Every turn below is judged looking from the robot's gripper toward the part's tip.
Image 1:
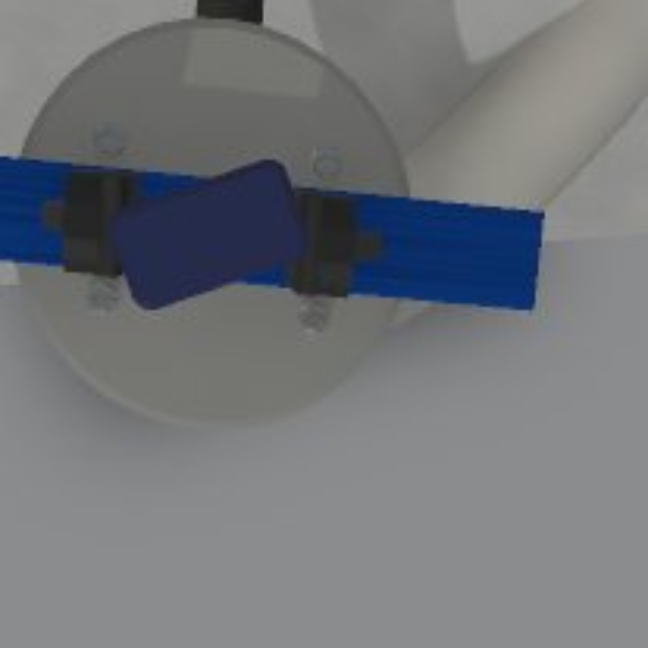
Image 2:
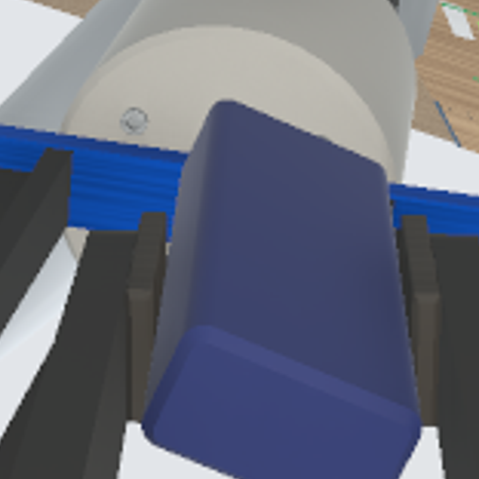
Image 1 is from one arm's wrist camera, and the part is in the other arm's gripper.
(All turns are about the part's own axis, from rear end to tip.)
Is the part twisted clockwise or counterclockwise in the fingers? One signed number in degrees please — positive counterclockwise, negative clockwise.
-24.0
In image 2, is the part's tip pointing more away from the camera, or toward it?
away
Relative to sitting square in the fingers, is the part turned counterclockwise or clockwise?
clockwise
